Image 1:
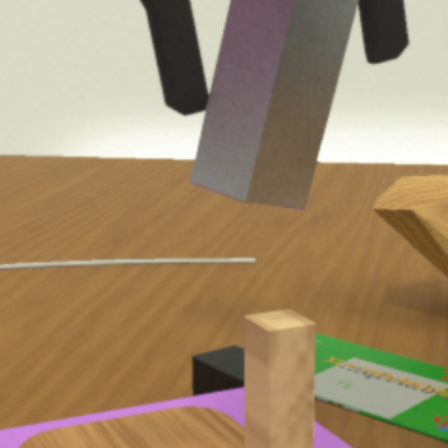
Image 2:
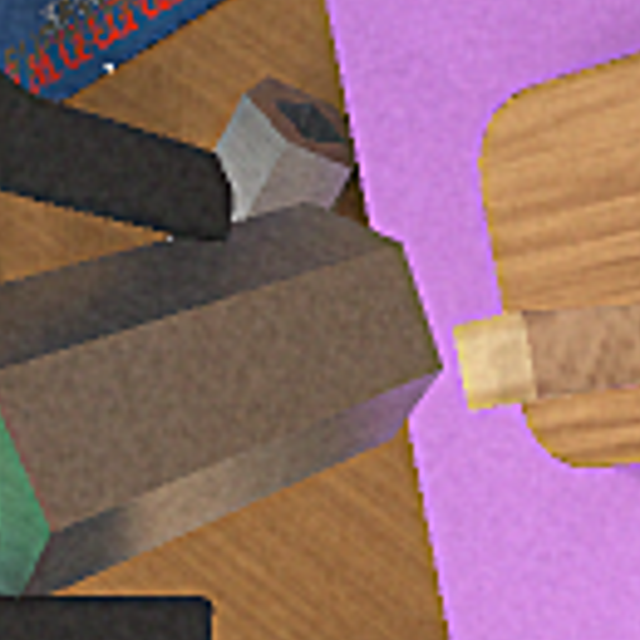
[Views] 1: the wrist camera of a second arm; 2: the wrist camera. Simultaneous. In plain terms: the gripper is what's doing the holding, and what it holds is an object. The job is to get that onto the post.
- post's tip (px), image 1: (279, 319)
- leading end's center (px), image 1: (248, 189)
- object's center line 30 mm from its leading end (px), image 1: (289, 16)
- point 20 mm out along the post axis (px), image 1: (279, 209)
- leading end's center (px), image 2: (353, 322)
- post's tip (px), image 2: (494, 361)
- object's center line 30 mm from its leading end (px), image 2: (76, 422)
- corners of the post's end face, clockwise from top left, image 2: (452, 325), (521, 310), (537, 399), (468, 411)
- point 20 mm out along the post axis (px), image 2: (369, 375)
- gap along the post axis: 23.4 mm
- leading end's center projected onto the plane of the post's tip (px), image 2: (503, 312)
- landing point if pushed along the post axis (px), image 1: (248, 319)
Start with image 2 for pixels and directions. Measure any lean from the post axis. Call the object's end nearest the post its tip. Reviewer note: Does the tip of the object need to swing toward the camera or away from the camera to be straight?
The tip needs to swing 6° away from the camera.
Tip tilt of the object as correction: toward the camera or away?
As correction, the tip should be tilted 6° away from the camera.
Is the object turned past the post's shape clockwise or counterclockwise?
clockwise
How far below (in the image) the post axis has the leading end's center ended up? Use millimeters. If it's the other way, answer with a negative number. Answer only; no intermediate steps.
-5.1
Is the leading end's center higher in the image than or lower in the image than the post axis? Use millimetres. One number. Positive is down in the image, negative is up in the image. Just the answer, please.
-5.1
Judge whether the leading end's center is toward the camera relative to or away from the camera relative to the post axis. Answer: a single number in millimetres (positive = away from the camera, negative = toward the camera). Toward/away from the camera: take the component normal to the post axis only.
-1.9
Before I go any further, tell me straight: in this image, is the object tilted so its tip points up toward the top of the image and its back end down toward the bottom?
Yes
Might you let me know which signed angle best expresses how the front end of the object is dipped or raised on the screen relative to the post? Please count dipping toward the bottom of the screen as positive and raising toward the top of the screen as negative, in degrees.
-12°
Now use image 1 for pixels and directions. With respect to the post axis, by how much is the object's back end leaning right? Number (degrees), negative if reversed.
+13
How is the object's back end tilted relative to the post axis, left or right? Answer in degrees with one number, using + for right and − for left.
+13
